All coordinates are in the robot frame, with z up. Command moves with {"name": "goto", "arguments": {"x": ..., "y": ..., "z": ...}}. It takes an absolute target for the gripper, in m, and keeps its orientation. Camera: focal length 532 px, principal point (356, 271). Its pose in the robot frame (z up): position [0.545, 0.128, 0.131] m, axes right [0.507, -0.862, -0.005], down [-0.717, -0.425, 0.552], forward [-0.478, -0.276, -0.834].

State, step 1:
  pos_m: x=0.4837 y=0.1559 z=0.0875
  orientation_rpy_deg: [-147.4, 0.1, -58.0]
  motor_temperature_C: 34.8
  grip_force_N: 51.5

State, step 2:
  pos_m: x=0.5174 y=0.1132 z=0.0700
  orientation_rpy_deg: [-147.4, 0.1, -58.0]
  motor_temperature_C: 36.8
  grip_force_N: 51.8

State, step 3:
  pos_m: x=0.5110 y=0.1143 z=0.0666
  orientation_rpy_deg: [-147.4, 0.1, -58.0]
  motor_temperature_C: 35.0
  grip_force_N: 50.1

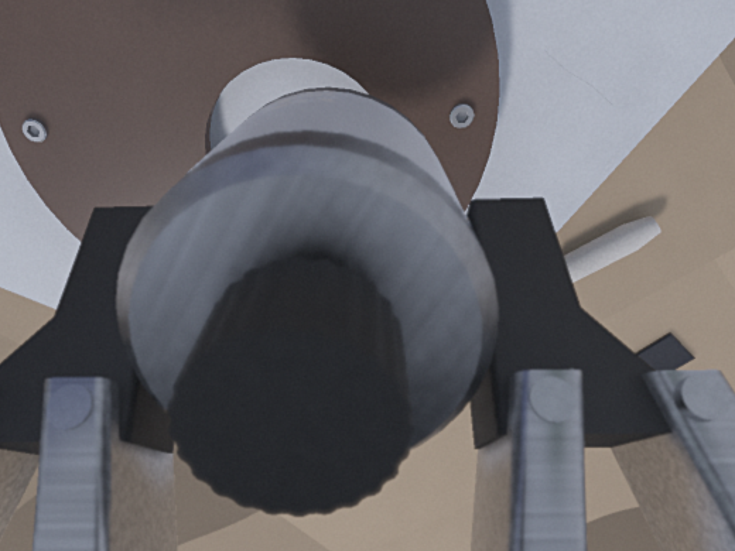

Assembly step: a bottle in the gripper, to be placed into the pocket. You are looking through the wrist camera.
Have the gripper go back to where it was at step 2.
{"name": "goto", "arguments": {"x": 0.5174, "y": 0.1132, "z": 0.0700}}

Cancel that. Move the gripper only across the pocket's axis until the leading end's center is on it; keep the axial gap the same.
{"name": "goto", "arguments": {"x": 0.5054, "y": 0.1206, "z": 0.0666}}

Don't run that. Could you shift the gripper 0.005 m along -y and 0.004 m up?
{"name": "goto", "arguments": {"x": 0.5110, "y": 0.1093, "z": 0.0706}}
